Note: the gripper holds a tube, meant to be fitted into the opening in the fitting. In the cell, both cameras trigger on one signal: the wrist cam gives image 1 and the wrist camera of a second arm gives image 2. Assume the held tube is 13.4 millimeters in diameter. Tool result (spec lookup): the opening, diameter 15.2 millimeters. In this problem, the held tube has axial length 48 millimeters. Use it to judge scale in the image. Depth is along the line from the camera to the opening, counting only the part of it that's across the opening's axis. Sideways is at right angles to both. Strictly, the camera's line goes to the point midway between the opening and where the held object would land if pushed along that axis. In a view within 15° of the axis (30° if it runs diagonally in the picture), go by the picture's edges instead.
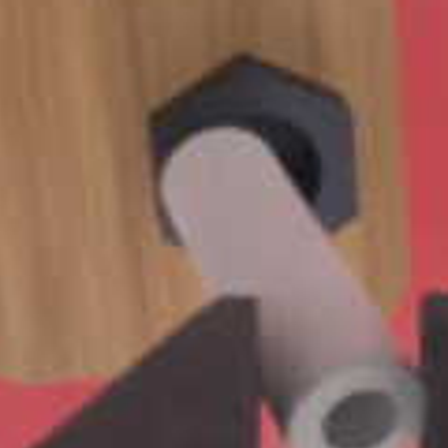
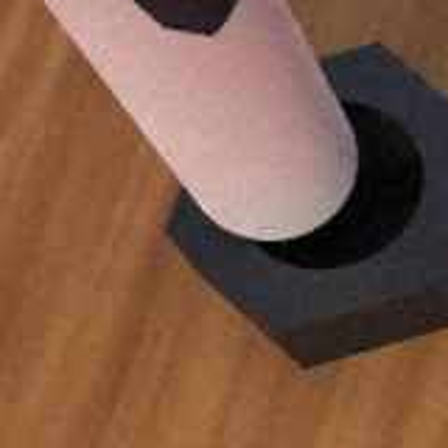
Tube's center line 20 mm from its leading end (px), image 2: (204, 52)
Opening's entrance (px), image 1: (257, 176)
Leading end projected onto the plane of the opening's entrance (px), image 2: (277, 168)
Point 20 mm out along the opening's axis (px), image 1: (282, 244)
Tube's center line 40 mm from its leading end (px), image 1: (330, 372)
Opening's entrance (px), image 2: (329, 184)
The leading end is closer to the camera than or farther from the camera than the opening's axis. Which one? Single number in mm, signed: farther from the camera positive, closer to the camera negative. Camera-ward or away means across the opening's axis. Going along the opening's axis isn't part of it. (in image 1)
-1.4
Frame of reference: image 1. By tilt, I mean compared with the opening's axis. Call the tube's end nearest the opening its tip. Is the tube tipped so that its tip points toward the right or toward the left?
Its tip points toward the left.
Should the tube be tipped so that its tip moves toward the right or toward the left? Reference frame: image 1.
Its tip should move toward the right.
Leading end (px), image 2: (271, 159)
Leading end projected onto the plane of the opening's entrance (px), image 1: (218, 176)
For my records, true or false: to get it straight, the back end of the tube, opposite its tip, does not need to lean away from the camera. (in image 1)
True
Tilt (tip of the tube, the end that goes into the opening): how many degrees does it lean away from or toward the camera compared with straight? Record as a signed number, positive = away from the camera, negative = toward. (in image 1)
-9°
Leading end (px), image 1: (219, 181)
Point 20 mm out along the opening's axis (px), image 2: (241, 42)
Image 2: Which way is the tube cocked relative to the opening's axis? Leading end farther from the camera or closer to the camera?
Farther
